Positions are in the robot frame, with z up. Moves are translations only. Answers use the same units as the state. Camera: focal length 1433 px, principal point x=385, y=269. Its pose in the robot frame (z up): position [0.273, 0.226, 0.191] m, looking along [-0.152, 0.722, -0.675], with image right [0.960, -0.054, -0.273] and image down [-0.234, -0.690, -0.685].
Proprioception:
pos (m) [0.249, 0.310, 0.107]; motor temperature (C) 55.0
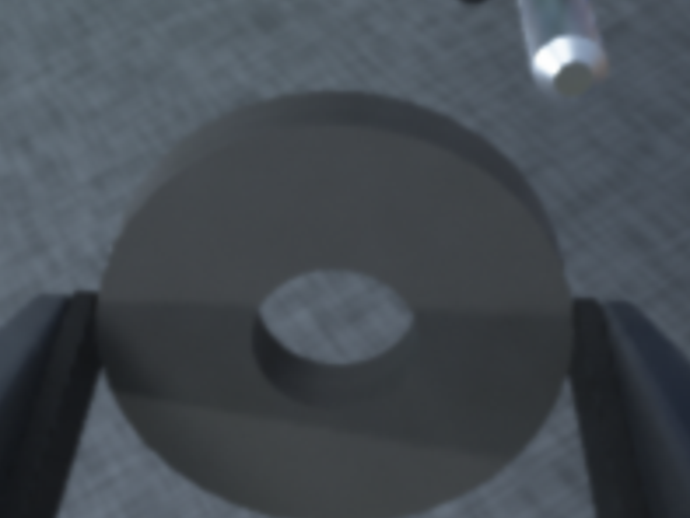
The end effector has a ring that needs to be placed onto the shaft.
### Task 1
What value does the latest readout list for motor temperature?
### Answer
55.0 C

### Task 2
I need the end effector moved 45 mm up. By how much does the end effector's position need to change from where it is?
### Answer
[0.000, 0.000, 0.045]

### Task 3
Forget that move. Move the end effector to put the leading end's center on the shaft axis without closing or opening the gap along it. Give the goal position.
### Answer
[0.273, 0.312, 0.120]
